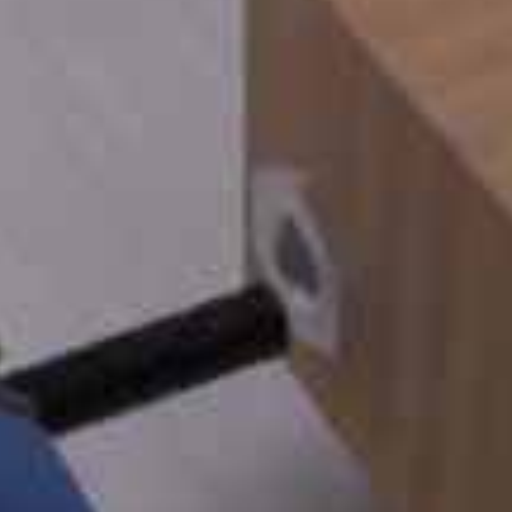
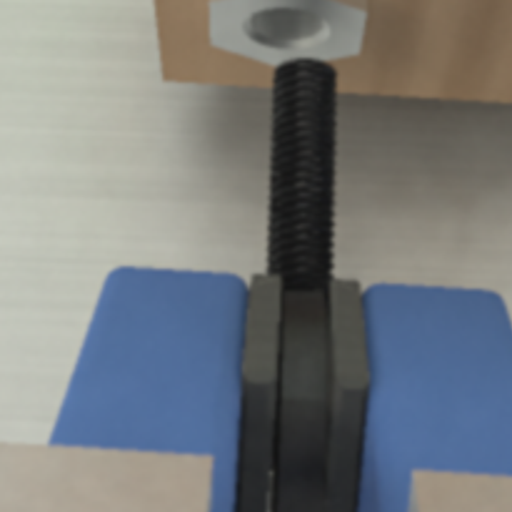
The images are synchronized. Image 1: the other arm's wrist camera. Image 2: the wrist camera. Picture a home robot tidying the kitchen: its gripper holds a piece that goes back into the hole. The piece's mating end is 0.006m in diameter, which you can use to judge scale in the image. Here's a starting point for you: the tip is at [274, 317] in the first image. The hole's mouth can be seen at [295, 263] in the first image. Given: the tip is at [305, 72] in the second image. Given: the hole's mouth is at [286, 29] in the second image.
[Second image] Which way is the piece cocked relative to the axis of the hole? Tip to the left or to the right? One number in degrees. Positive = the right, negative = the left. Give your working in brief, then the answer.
Tip at [305, 72]
30 mm back along its center line: [296, 396]
If it were straight, that would be at [286, 398]
The difference has a component of 10.2 px to the right
At about 12.02 px/mm, that's 10.2 / 12.02 = 0.8 mm
Its tail end leans asin(0.8 / 30) = 2° that way, so its tip points to the left
So: -2

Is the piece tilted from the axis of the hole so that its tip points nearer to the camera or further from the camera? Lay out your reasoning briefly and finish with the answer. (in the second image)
Tip at [305, 72]
30 mm back along its center line: [296, 396]
If it were straight, that would be at [286, 398]
The difference has a component of 2.4 px nearer to the camera
At about 2.77 px/mm, that's 2.4 / 2.77 = 0.9 mm
Its tail end leans asin(0.9 / 30) = 2° that way, so its tip points further from the camera
So: further

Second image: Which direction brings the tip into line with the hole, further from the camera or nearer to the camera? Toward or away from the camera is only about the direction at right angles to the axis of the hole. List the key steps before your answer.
The second image: tip at [305, 72], hole at [286, 29]
The first image: tip at [274, 317], hole at [295, 263]
Let g be the gap along the axis, d the offset away from the second image's camera, and s the offset to the right in the second image
s ≈ 1.9 mm
In the second image it looks 3.7 mm out along the axis: 0.89 g + 0.46 d = 3.7
In the first image it looks 3.3 mm across the axis (down is positive): 0.68 d + 0.73 s = 3.3
Solving: g = 2.7 mm, d = 2.8 mm
So: nearer

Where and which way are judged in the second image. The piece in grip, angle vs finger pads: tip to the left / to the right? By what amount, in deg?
2° left

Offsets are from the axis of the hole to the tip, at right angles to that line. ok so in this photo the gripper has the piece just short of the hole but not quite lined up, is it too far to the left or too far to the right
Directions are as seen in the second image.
too far to the right

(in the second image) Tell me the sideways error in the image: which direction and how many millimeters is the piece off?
Right, 1.9 mm
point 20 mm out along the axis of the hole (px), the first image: [48, 350]
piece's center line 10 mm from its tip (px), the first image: [154, 361]
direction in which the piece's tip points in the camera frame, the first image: [0.86, -0.28, 0.43]
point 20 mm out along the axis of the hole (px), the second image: [272, 241]
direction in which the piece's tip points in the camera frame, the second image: [0.04, -0.94, 0.35]
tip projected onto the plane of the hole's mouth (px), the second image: [306, 45]
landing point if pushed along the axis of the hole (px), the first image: [306, 306]
